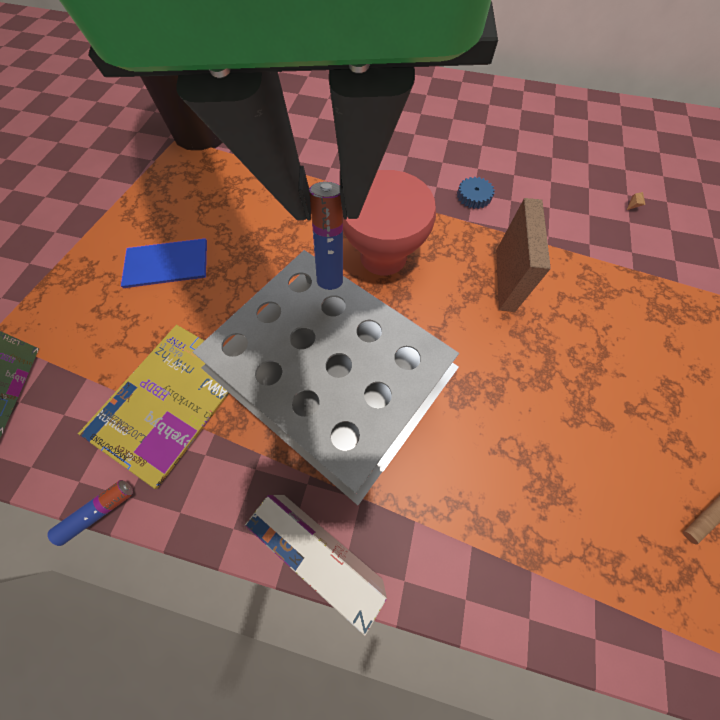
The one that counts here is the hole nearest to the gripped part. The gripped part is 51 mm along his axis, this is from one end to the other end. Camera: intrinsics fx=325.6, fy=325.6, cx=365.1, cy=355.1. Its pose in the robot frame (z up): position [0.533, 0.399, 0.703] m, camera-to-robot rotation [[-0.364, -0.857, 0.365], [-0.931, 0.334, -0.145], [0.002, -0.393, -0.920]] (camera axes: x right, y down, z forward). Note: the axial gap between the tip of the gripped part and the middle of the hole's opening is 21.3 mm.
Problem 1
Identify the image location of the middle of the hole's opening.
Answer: (333, 305)
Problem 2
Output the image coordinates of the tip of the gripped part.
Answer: (329, 281)
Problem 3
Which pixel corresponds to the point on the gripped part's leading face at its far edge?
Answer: (328, 273)
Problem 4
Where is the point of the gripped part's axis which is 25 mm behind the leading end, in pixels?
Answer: (328, 241)
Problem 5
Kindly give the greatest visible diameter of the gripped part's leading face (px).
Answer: 26
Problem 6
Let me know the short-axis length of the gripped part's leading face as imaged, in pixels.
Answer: 17
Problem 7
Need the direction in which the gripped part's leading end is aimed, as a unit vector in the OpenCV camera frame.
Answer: [-0.05, 0.61, 0.79]
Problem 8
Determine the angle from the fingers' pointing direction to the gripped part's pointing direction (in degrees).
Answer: 23
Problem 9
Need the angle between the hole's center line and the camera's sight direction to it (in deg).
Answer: 32
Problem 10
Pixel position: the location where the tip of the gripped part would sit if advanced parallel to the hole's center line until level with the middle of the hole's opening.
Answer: (333, 302)
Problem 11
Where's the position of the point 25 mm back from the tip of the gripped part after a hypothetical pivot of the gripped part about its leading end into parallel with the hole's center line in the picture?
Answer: (324, 249)
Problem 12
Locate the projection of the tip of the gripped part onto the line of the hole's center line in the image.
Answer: (329, 284)
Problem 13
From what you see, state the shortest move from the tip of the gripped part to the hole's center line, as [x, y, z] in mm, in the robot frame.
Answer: [-2.0, 0.7, 0.0]
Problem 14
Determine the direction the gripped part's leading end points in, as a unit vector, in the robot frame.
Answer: [-0.21, 0.14, -0.97]
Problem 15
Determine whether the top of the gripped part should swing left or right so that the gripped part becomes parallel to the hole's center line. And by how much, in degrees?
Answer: 6° left
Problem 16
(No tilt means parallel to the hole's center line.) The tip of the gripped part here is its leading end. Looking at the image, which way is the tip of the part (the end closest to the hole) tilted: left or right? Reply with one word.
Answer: left
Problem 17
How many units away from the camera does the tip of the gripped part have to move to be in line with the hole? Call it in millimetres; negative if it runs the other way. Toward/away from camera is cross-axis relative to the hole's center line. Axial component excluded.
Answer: -2.1
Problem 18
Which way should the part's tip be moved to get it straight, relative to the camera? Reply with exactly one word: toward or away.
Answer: away
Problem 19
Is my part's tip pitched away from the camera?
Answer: No.
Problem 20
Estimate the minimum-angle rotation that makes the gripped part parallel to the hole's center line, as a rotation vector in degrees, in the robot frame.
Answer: [-8, -12, 0]
